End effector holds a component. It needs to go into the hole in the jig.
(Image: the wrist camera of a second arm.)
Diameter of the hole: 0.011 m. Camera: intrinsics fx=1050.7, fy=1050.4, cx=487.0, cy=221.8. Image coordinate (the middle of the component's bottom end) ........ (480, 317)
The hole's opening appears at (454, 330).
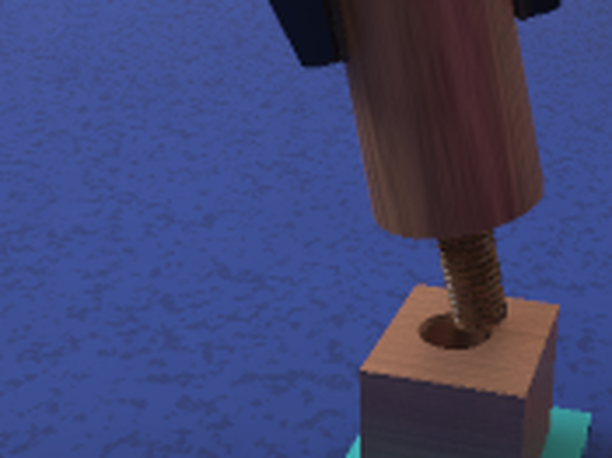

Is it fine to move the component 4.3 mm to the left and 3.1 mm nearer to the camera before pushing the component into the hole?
No. Swing the component's top 11 deg to the right and 3 deg further from the camera, pivoting on its tip. Then make that move, and guide it straight in.
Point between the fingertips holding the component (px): (429, 32)
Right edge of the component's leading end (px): (507, 314)
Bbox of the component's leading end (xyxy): [453, 303, 507, 333]
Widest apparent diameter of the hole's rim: 63 px
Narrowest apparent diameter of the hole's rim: 31 px
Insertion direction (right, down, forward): [-0.04, 0.92, 0.40]
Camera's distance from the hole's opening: 18.3 cm
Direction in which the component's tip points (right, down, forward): [0.15, 0.89, 0.44]
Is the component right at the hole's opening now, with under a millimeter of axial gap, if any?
Yes
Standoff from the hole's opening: 1.0 mm
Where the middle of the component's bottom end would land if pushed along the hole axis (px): (480, 322)
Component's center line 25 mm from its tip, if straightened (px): (485, 185)
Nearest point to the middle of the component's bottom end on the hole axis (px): (455, 325)
